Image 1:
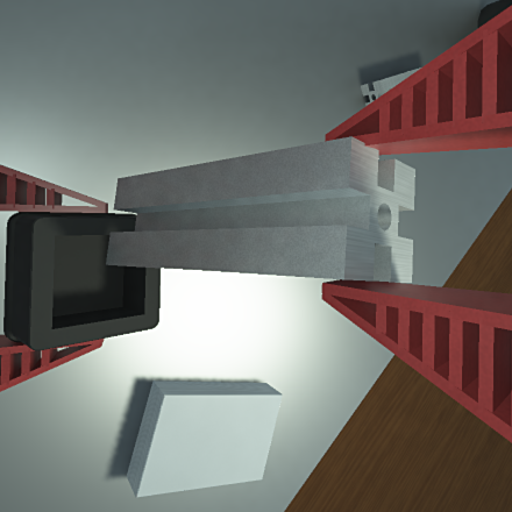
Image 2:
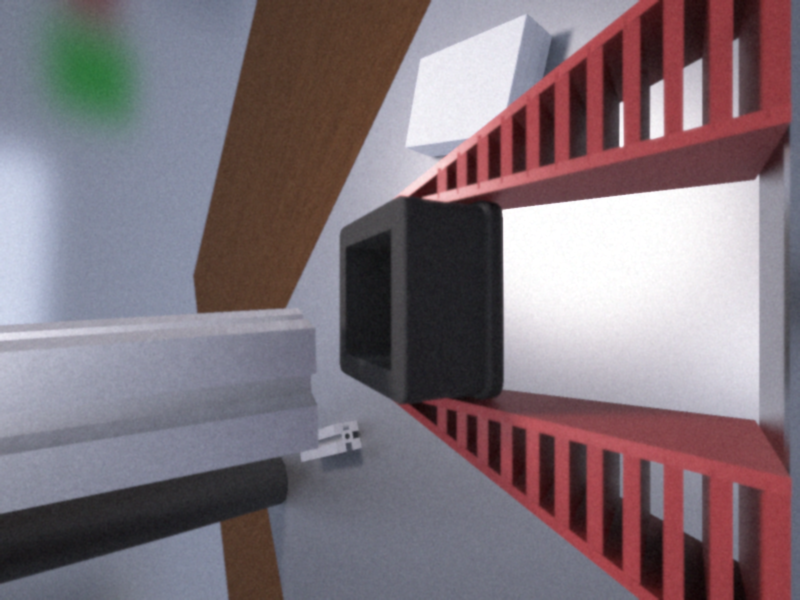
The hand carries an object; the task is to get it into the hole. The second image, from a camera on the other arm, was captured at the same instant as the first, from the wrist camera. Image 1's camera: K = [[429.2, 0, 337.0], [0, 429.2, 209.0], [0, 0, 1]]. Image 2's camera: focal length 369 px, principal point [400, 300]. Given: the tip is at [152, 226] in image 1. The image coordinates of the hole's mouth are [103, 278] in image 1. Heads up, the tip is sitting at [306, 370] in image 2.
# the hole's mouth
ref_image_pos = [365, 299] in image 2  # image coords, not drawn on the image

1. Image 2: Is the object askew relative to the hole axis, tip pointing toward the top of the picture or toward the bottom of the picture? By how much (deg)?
3° up
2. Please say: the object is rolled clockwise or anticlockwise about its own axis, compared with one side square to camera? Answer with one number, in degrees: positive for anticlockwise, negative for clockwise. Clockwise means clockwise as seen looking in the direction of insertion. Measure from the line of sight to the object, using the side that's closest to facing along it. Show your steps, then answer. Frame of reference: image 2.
Across its tip, its midline runs from [305, 316] to [308, 421]
Square to the camera, that would run from [302, 316] to [311, 426]
So it's rolled about 19° clockwise
So: -19
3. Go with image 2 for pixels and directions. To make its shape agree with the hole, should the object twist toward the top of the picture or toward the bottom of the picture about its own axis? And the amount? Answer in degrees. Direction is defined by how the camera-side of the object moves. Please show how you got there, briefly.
Across its tip, its midline runs from [305, 316] to [308, 421]
Matched to the hole, that would run from [304, 315] to [309, 424]
So it's rolled about 8° toward the bottom of the picture
So: 8° up
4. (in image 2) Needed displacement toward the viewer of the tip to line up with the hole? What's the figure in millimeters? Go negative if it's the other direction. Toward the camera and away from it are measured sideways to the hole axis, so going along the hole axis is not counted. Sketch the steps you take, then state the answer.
Image 2: tip at [306, 370], hole at [365, 299]
Image 1: tip at [152, 226], hole at [103, 278]
Let g be the gap along the axis, d the offset away from image 2's camera, and s the offset downward in image 2
s ≈ 18.0 mm
In image 2 it looks 15.9 mm out along the axis: 0.93 g + 0.36 d - 0.04 s = 15.9
In image 1 it looks 8.9 mm out along the axis: 0.38 g + 0.83 d - 0.41 s = 8.9
Solving: g = 12.5 mm, d = 13.9 mm
So: 13.9
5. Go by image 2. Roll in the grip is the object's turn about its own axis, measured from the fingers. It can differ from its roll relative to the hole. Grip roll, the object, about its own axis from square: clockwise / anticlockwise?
clockwise
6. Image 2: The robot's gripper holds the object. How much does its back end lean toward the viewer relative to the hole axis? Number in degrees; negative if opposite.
-4
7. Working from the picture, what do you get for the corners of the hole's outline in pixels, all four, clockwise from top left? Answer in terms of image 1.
[54, 235], [146, 234], [144, 314], [52, 329]
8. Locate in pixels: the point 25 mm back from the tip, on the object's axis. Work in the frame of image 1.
[193, 224]
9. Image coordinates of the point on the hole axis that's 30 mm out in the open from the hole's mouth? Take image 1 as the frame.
[140, 288]
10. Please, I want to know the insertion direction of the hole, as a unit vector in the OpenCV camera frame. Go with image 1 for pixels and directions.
[-0.76, 0.00, 0.65]
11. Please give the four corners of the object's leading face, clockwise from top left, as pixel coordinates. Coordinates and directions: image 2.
[297, 307], [315, 327], [318, 448], [300, 401]
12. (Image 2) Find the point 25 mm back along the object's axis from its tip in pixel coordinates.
[204, 382]
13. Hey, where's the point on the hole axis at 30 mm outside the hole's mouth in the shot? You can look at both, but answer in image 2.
[239, 299]
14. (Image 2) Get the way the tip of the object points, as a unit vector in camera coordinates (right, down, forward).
[0.92, -0.05, 0.39]
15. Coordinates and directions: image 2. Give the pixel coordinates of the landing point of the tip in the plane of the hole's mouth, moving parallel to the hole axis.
[349, 366]
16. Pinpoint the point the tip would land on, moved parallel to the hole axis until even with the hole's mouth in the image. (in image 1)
[137, 225]
